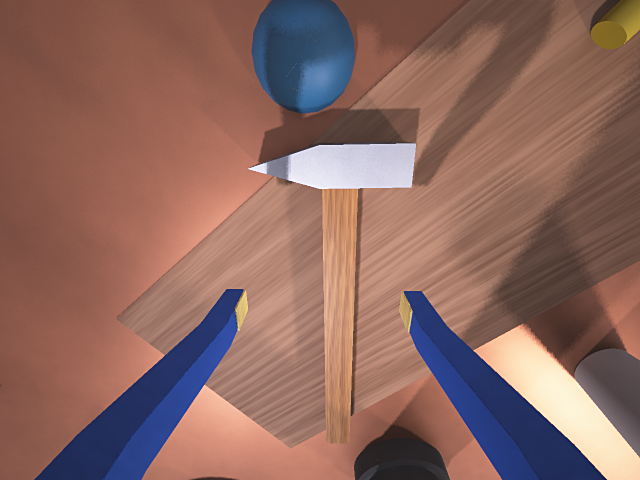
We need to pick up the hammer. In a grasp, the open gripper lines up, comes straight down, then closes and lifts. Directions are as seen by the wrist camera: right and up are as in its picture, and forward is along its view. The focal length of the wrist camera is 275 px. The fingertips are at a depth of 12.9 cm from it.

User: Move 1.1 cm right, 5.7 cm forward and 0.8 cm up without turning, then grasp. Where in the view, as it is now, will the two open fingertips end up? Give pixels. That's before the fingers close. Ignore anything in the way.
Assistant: [285, 270] and [391, 271]

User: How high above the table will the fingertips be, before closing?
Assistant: 0.7 cm

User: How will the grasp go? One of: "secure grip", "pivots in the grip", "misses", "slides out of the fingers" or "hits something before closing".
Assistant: secure grip
